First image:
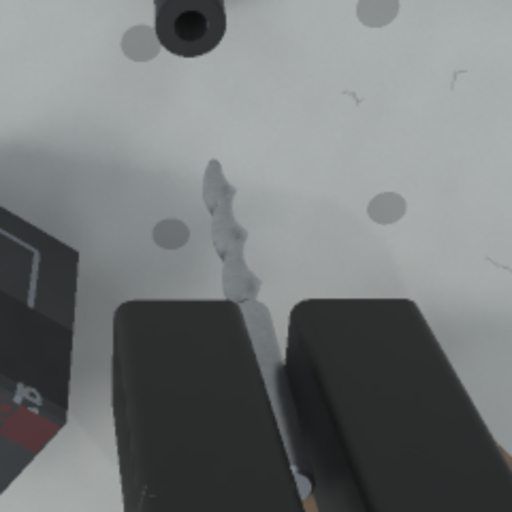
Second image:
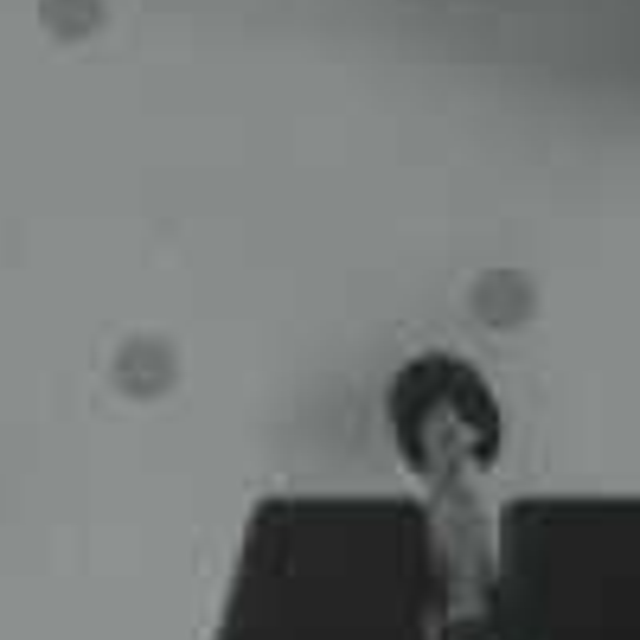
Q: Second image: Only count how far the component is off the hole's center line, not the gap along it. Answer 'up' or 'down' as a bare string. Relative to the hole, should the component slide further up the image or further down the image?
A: down

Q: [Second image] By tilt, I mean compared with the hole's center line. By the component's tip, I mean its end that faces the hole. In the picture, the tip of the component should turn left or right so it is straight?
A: left

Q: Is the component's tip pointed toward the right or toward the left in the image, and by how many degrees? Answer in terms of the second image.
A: Toward the right, 2.9°

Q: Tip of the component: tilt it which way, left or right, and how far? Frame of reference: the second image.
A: 2.9° to the left

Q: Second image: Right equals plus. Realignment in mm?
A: 2 mm

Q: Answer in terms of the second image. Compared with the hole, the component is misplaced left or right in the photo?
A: Left

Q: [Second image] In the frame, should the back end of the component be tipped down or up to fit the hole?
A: up

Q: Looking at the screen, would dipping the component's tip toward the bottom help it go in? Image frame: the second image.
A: Yes

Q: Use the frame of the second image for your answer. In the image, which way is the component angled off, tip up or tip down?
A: Tip up
